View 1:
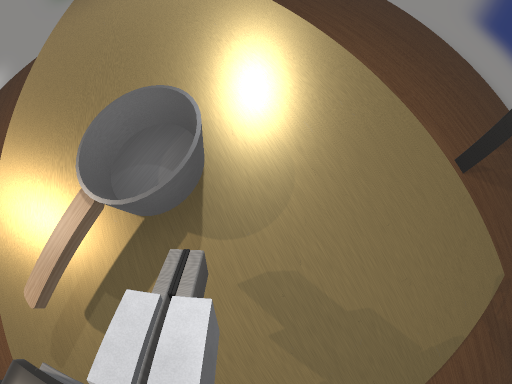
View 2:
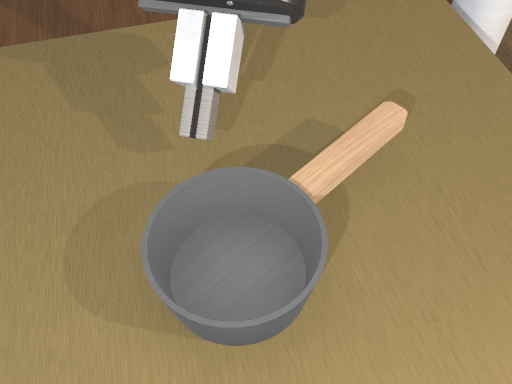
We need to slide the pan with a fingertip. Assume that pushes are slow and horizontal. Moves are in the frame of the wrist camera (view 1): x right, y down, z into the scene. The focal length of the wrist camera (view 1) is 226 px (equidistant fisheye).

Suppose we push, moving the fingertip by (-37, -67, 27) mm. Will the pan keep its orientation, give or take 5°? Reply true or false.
false
